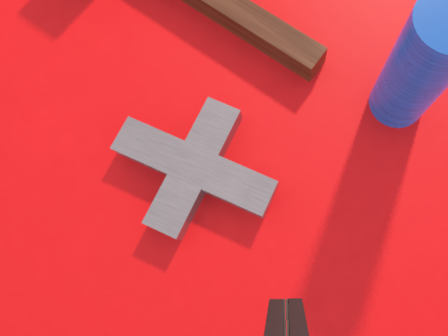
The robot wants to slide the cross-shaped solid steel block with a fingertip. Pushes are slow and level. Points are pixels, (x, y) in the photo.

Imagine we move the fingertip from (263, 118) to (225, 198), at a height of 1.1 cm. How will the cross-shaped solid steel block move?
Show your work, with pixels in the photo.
In the photo, it goes mostly down.
The center of mass is at (195, 167).
The push's line passes right of the center of mass.
Pushing down, right of the center of mass, turns it clockwise.
Answer: It slides, and turns clockwise by about 35° (seen from above).
